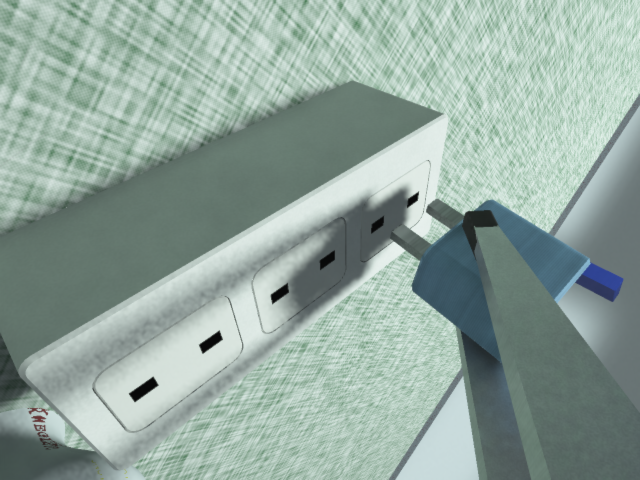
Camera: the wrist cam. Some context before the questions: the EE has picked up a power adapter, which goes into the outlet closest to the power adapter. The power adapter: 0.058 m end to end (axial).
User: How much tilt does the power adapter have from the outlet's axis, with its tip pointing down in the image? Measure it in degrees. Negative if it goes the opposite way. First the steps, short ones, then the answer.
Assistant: Tip at (413, 217)
20 mm back along its center line: (455, 246)
If it were straight, that would be at (457, 241)
The difference has a component of 5.5 px down in the image
At about 2.74 px/mm, that's 5.5 / 2.74 = 2.0 mm
Its tail end leans asin(2.0 / 20) = 6° that way, so its tip points up in the image
Final answer: -6
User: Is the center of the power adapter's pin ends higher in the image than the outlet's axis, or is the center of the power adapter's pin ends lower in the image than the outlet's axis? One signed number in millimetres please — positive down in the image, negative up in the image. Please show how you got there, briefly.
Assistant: Tip at (413, 217), outlet at (395, 211)
Gap along the axis ≈ 7.5 mm
Pushed straight in, it lands at (398, 208)
Its miss has a component of 4.0 px up in the image
Scale that way ≈ 2.52 px/mm
Offset = 4.0 / 2.52 = 1.6 mm
Final answer: -1.6
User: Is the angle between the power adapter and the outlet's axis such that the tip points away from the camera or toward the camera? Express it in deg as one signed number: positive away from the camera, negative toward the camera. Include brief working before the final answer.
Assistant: If it were straight, the power adapter would be seen about 65° from end-on
It's seen about 71° from end-on
Its tail end leans 71 - 65 = 6° away from the camera, so its tip points toward the camera
Final answer: -6
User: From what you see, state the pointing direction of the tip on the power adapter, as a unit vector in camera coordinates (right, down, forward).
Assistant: [-0.68, -0.57, 0.46]
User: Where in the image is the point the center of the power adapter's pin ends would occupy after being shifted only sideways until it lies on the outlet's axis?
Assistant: (410, 220)
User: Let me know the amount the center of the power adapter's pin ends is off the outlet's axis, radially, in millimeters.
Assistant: 1.8
